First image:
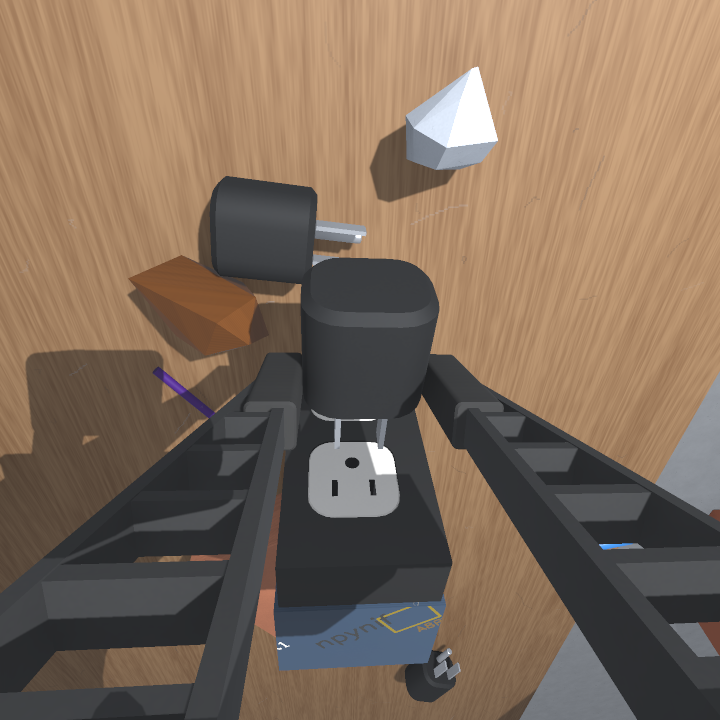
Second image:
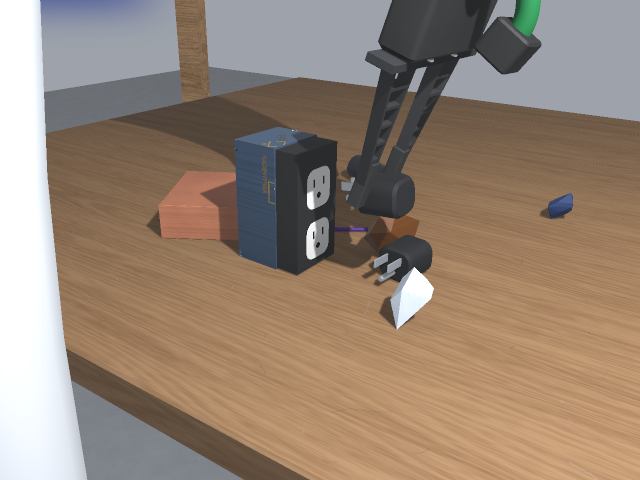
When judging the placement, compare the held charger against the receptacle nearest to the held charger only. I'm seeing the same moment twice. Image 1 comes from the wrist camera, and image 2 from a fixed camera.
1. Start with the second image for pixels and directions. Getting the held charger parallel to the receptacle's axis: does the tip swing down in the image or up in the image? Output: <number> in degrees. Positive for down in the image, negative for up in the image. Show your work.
Tip at [346, 190]
50 mm back along its center line: [404, 197]
If it were straight, that would be at [403, 204]
The difference has a component of 6.8 px up in the image
At about 1.39 px/mm, that's 6.8 / 1.39 = 4.9 mm
Its tail end leans asin(4.9 / 50) = 6° that way, so its tip points down in the image
Final answer: -6
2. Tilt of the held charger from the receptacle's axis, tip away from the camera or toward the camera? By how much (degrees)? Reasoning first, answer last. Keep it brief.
If it were straight, the held charger would be seen about 59° from end-on
It's seen about 57° from end-on
Its tail end leans 59 - 57 = 2° toward the camera, so its tip points away from the camera
Final answer: away, 2 deg
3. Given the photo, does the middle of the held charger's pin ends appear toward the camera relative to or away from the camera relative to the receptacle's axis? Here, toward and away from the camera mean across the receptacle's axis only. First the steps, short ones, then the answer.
The second image: tip at [346, 190], receptacle at [319, 187]
The first image: tip at [357, 427], receptacle at [353, 475]
Let g be the gap along the axis, d the offset away from the second image's camera, and s the offset downward in the second image
s ≈ -3.7 mm
In the second image it looks 21.1 mm out along the axis: 0.83 g + 0.56 d = 21.1
In the first image it looks 0.2 mm across the axis (right is positive): -0.96 d + 0.29 s = 0.2
Solving: g = 26.3 mm, d = -1.3 mm
Final answer: toward
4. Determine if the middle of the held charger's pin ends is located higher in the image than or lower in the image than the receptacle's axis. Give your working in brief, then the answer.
Tip at [346, 190], receptacle at [319, 187]
Gap along the axis ≈ 26.3 mm
Pushed straight in, it lands at [319, 182]
Its miss has a component of 4.7 px up in the image
Scale that way ≈ 1.26 px/mm
Offset = 4.7 / 1.26 = 3.7 mm
Final answer: higher
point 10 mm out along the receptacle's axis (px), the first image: [354, 455]
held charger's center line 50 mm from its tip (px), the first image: [369, 288]
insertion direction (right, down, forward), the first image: [-0.06, 0.82, 0.57]
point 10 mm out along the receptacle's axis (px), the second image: [329, 190]
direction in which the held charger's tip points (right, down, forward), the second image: [-0.80, -0.16, 0.57]
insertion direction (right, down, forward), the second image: [-0.80, -0.26, 0.54]
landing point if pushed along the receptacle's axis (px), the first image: [353, 484]
